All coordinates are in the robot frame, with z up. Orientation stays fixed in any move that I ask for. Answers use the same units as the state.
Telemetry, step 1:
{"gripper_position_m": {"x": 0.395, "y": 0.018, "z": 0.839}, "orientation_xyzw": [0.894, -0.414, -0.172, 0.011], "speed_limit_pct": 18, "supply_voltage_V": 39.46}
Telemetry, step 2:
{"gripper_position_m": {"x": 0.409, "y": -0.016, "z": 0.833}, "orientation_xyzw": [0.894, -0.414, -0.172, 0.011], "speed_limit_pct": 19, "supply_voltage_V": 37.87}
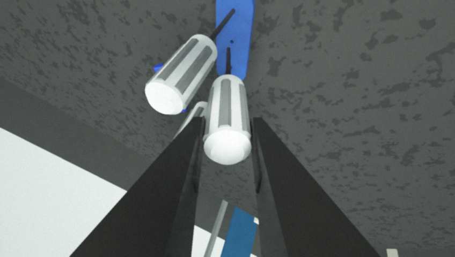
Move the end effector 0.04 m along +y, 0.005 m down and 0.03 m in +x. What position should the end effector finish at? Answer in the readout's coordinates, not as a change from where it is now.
{"x": 0.439, "y": 0.024, "z": 0.828}
